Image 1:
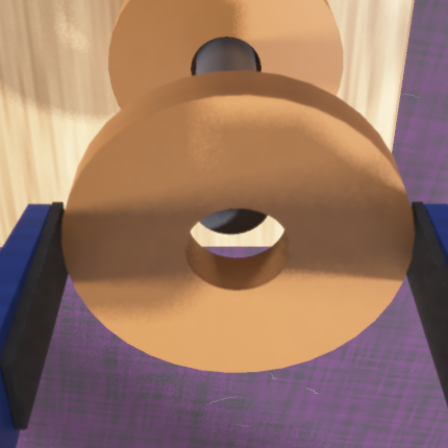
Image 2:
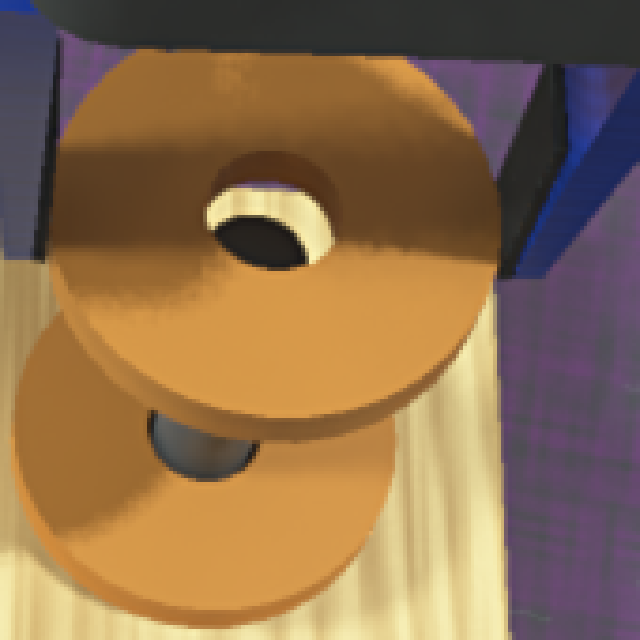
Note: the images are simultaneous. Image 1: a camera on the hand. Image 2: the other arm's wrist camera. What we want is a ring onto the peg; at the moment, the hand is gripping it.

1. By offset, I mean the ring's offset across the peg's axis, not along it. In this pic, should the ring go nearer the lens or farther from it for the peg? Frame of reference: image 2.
Nearer
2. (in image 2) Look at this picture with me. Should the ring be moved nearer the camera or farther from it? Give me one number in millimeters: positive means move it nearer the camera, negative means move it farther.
+1 mm
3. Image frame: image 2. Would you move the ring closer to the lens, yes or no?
Yes
